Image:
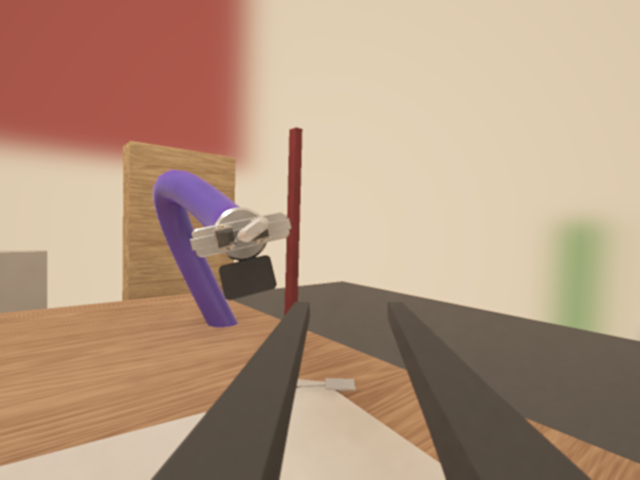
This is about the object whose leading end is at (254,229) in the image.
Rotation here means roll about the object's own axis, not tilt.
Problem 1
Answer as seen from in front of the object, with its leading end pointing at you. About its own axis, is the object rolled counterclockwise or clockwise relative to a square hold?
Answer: counterclockwise
